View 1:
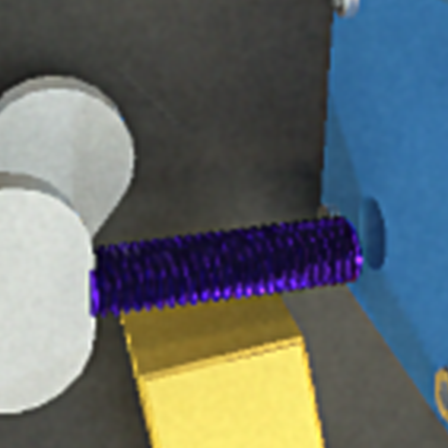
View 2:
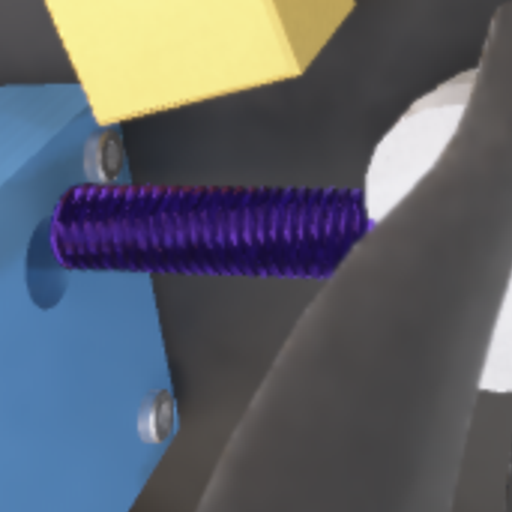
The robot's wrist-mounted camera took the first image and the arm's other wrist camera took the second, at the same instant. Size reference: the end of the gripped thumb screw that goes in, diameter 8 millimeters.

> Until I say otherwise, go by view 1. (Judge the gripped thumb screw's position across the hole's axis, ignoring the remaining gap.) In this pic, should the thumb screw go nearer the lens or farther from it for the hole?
Nearer
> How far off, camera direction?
2.6 mm too far from the camera.
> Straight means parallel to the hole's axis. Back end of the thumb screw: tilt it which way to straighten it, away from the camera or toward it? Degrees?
Away from the camera, 6°
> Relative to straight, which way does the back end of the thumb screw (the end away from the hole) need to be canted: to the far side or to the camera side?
Far side
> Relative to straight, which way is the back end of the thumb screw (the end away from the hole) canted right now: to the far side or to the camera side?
Camera side
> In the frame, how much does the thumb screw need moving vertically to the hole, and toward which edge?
1.7 mm, toward the top edge
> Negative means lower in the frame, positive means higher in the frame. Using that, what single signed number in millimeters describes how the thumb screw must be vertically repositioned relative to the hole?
+1.7 mm
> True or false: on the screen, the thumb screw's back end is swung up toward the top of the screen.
False
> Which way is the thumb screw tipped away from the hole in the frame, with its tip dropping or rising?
rising
